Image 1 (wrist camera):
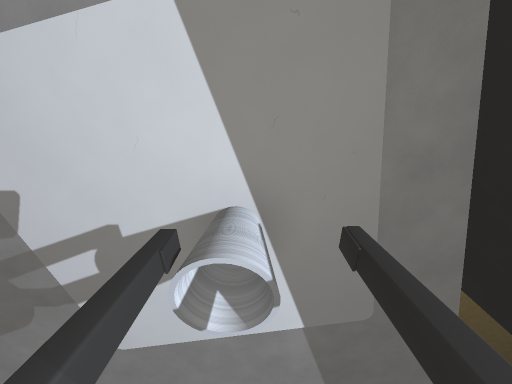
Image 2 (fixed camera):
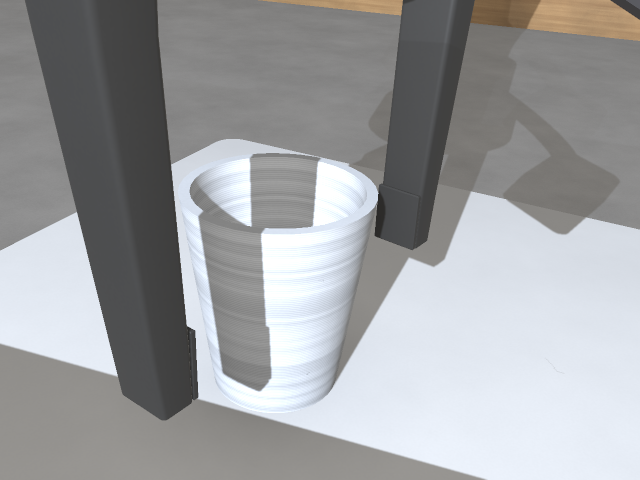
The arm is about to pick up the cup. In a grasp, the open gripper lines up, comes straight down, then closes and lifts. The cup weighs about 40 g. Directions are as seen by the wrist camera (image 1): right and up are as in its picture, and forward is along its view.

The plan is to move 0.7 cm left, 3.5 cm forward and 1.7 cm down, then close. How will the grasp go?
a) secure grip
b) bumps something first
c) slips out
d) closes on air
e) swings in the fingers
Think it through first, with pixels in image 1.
Open fingertips: (187, 249) and (311, 248)
Their height above the table: 2.5 cm
Way in: clear.
The fingers overlap it by 4.6 cm from their tips.
Width at the pads: 5.4 cm
Once gripped, the pads press on it head-on.
Weight: about 40 g
Center of mass: (232, 254), 0.3 cm horizontally from the middle of where it's gripped
The pads can hold that.
Answer: a

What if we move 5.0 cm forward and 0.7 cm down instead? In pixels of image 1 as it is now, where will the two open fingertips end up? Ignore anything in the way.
(202, 233) and (314, 231)
